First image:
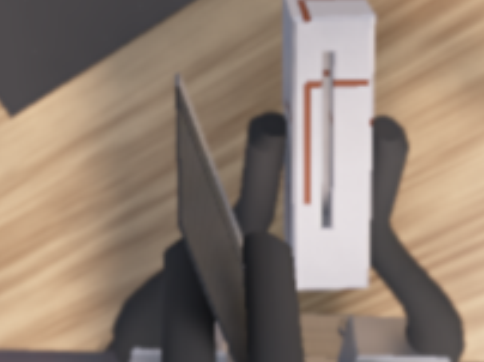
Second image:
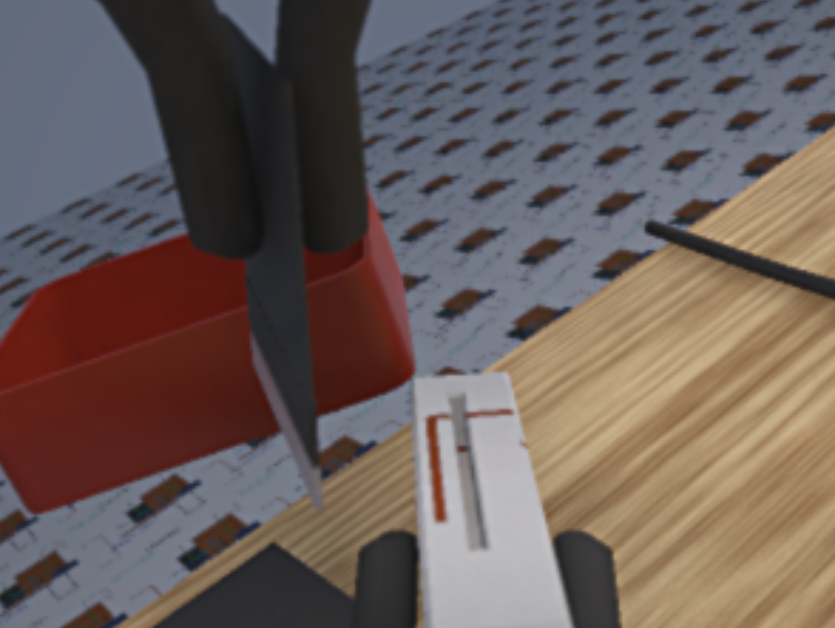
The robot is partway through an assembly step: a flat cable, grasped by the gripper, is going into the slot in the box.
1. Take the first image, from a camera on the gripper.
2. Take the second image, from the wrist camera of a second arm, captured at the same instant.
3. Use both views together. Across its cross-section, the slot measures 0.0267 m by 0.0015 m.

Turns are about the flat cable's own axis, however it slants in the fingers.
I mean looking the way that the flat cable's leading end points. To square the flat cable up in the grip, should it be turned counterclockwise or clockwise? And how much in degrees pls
17 degrees clockwise
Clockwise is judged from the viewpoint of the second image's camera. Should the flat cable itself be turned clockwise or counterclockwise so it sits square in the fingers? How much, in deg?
17 degrees clockwise
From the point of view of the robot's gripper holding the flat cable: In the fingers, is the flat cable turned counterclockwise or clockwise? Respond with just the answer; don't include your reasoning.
counterclockwise
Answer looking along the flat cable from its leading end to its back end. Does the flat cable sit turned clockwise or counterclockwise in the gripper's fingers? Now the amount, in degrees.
17 degrees clockwise
